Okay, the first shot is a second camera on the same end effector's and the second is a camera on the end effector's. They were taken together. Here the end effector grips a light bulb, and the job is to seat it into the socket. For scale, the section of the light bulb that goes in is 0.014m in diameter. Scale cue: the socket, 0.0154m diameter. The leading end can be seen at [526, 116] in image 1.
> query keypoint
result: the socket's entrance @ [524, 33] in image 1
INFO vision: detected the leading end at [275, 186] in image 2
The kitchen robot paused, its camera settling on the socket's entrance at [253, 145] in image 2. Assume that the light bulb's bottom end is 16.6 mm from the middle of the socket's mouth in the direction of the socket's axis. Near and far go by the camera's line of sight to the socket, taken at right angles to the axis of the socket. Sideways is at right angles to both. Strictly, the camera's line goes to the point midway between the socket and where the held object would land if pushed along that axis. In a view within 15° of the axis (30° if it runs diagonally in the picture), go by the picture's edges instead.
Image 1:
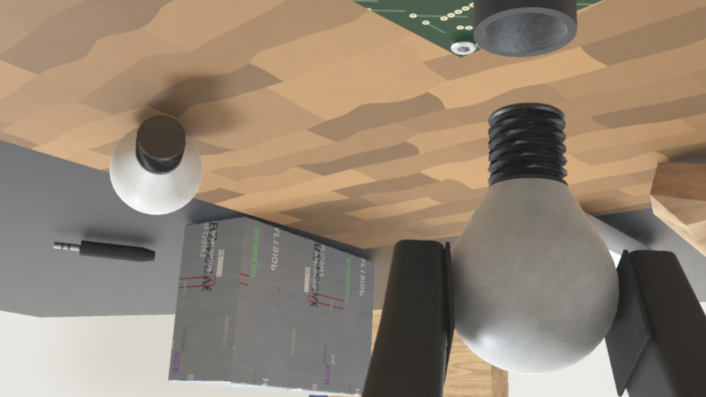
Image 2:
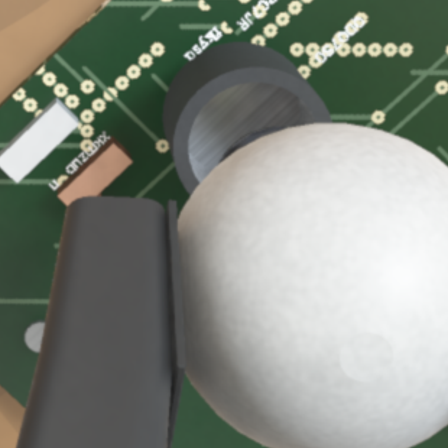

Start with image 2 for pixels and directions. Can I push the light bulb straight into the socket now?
Yes. It's lined up and straight, so guide it straight in.
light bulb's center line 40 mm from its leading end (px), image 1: [529, 339]
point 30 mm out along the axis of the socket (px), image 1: [526, 186]
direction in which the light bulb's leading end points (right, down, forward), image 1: [0.05, -0.96, 0.27]
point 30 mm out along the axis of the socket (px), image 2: [297, 226]
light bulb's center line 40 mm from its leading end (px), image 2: [351, 329]
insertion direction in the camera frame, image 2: [0.03, -0.25, 0.97]
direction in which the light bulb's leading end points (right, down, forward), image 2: [0.03, -0.25, 0.97]
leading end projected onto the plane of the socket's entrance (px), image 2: [253, 145]
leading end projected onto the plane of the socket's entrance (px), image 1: [525, 34]
